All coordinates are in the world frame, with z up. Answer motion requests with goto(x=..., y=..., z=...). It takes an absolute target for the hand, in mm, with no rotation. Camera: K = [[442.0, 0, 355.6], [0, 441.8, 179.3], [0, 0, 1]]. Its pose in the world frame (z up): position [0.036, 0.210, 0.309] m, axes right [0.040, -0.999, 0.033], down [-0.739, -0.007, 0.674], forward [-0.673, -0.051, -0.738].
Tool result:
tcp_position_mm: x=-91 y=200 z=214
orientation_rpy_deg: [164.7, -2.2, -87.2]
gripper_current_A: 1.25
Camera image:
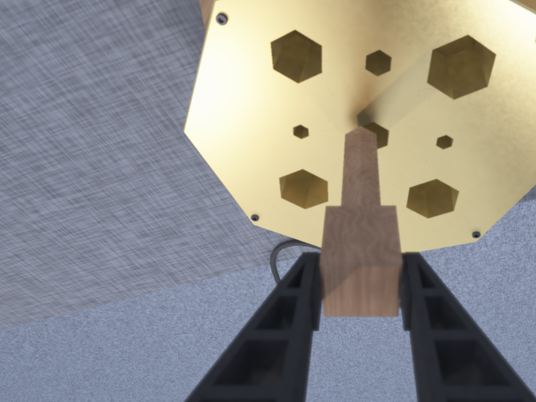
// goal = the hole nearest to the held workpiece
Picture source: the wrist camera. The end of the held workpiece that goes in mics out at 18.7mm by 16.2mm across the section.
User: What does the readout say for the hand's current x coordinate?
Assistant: -91

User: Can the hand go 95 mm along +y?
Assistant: goto(x=-91, y=295, z=214)

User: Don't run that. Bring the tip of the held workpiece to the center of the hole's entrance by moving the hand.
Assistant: goto(x=-95, y=193, z=205)
